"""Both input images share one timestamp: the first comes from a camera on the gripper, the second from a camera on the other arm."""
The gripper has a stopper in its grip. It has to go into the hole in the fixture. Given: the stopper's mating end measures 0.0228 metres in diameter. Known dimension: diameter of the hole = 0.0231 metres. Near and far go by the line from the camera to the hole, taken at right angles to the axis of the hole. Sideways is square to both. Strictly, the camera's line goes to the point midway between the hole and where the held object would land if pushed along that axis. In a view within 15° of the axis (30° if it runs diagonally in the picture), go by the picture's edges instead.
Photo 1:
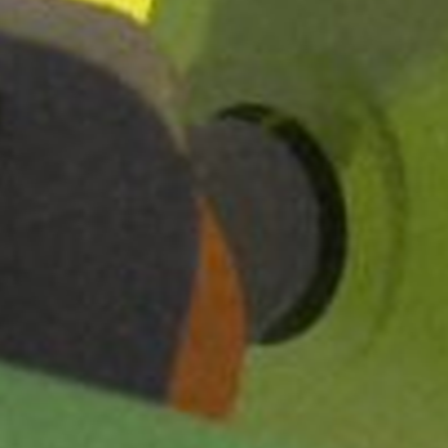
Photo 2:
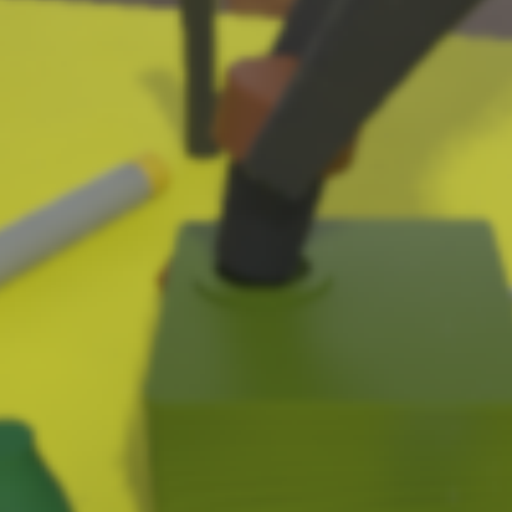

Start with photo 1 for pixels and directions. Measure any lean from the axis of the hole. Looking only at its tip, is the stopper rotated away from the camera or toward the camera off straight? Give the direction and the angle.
Away from the camera, 11°
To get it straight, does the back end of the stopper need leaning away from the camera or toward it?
Away from the camera
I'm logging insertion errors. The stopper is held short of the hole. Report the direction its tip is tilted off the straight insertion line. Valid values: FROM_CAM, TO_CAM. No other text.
FROM_CAM
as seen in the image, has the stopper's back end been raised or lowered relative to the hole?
it's been lowered.
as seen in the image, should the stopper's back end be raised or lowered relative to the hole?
it should be raised.
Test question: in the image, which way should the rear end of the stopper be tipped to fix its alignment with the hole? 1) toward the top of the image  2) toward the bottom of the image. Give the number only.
1
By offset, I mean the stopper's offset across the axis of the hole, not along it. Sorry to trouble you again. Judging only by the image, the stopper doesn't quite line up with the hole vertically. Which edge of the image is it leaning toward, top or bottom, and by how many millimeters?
Top, 0.7 mm
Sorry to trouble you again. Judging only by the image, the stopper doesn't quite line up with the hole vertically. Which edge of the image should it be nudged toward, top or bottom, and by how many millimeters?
Bottom, 0.7 mm
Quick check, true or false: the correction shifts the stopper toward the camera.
True
